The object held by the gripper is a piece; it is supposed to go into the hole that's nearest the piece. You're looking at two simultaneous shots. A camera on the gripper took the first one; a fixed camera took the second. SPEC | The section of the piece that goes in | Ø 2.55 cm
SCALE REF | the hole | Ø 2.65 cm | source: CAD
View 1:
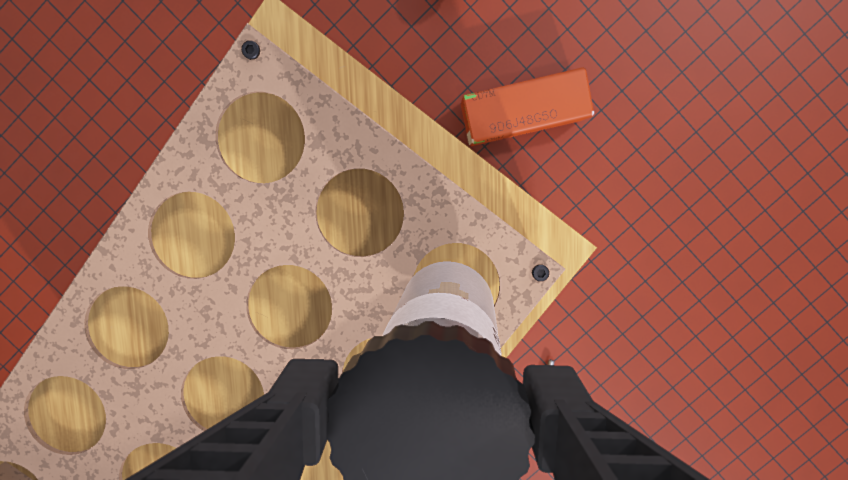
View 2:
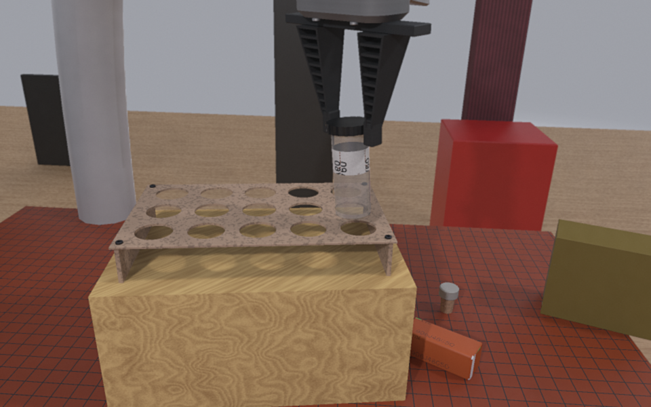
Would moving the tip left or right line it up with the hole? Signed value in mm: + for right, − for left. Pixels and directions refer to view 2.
4.0
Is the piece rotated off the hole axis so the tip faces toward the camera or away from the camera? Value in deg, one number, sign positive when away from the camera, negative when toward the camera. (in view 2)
-1
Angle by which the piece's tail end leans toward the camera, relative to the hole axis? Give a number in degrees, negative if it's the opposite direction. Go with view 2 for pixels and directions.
-1
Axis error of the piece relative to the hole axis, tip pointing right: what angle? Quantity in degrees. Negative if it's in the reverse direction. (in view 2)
5
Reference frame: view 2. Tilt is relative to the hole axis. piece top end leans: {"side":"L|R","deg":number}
{"side":"L","deg":5}
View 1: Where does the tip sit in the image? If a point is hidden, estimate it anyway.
[447, 305]
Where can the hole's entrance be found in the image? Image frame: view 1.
[456, 286]
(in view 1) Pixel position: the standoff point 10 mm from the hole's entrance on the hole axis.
[457, 293]
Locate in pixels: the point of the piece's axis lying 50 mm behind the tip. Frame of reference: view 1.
[435, 384]
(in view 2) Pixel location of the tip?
[353, 213]
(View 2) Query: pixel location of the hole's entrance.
[358, 227]
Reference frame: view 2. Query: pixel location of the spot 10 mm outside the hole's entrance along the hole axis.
[358, 215]
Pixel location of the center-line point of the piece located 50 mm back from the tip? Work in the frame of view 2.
[350, 145]
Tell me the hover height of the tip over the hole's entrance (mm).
11.5 mm
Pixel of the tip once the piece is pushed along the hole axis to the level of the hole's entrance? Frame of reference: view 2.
[352, 227]
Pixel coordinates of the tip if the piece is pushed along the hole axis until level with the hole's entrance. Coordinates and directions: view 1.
[446, 295]
